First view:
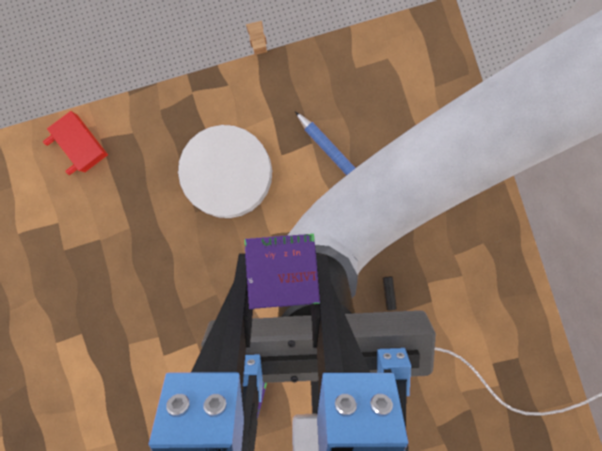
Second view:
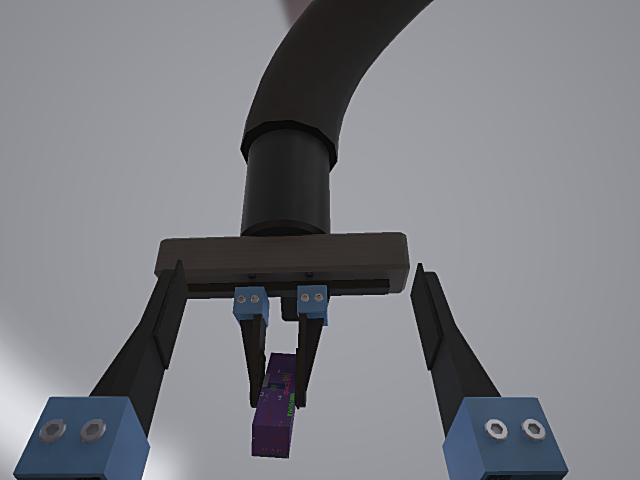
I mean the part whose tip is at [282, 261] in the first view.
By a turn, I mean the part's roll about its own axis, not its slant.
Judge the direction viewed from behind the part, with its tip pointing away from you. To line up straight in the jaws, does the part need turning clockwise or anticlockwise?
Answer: clockwise
